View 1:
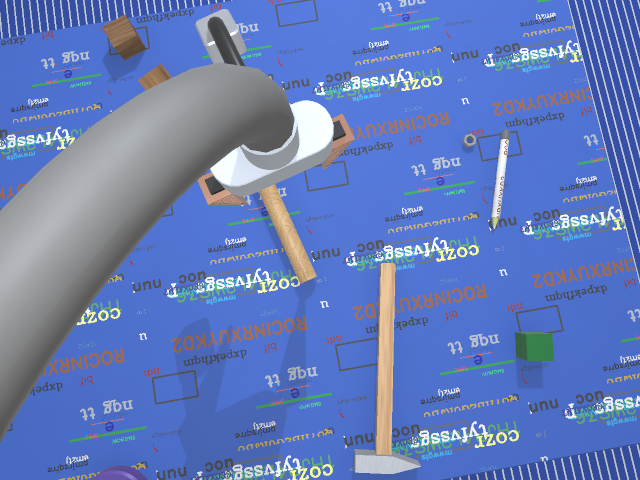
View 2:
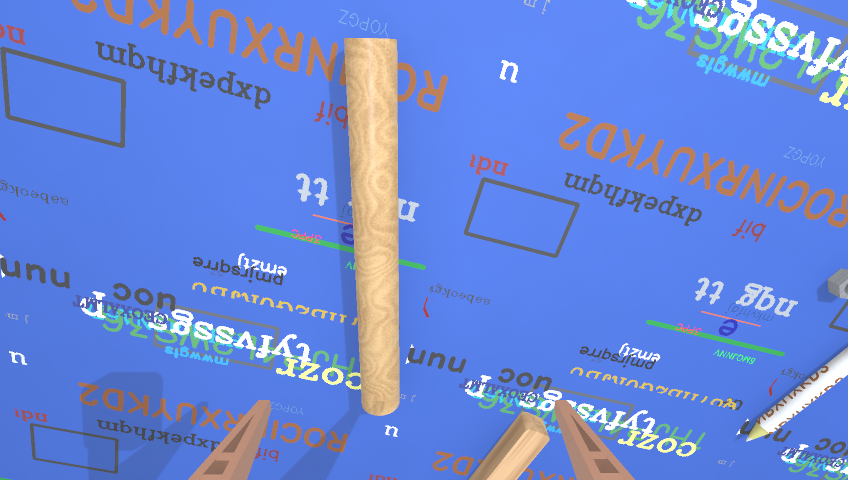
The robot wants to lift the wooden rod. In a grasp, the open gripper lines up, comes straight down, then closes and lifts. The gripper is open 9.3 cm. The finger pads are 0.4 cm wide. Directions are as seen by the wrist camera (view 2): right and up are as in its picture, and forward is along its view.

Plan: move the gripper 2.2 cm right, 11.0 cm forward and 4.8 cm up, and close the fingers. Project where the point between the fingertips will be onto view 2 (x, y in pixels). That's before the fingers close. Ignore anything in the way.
[456, 250]

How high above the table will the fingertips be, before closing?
0.7 cm

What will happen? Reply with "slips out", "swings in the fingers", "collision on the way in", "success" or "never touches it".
collision on the way in

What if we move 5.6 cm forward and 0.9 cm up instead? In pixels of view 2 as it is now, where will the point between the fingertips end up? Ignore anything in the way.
[416, 340]

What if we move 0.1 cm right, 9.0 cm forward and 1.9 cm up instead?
[420, 306]

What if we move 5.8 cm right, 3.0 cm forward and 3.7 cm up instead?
[560, 282]

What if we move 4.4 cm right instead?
[546, 405]
